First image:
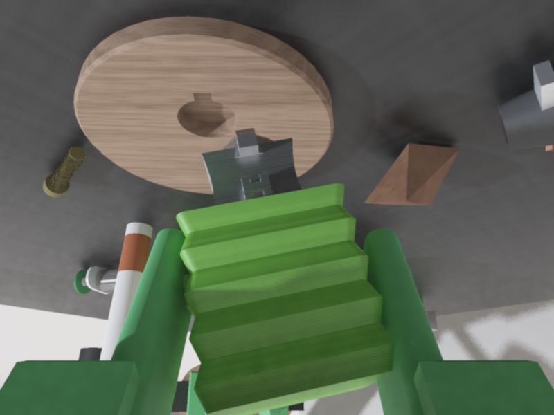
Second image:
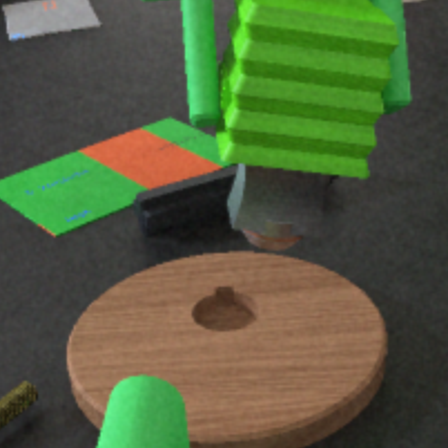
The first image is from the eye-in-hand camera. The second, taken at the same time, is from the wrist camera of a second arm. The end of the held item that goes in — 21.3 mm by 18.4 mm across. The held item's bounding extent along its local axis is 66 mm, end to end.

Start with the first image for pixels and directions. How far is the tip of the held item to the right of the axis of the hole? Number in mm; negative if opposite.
+11.8

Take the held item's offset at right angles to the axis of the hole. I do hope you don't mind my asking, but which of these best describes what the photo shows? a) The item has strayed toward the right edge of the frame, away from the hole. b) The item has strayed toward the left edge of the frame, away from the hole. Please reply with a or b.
a

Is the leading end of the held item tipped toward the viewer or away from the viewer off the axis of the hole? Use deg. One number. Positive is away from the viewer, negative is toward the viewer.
+5

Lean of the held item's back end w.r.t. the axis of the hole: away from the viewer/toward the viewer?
toward

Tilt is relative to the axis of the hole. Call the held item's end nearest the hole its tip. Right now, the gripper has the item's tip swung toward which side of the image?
Left

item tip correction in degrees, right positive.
11

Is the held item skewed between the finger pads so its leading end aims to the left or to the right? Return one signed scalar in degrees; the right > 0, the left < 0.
-12

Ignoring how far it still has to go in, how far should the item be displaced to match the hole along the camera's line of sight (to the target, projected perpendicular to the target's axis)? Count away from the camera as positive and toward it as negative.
+10.1 mm

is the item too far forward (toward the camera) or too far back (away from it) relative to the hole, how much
too far forward, 10.1 mm
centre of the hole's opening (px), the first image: [207, 120]
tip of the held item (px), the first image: [245, 147]
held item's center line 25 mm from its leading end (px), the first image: [262, 224]
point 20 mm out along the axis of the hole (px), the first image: [202, 174]
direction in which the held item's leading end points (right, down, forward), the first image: [-0.21, -0.86, 0.47]
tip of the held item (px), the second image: [269, 240]
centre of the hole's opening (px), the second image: [226, 311]
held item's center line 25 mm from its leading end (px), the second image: [285, 153]
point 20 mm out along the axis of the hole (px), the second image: [221, 246]
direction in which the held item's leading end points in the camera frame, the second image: [-0.19, 0.85, 0.49]
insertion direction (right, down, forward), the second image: [0.01, 0.82, 0.57]
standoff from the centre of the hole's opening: 15.9 mm
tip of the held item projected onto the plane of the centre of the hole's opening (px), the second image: [271, 290]
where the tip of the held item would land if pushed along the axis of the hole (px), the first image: [247, 102]

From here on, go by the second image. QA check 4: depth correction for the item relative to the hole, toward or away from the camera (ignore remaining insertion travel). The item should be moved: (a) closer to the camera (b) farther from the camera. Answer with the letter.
a

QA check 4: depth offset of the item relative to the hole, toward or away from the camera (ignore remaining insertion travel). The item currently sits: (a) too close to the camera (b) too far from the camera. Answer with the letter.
b
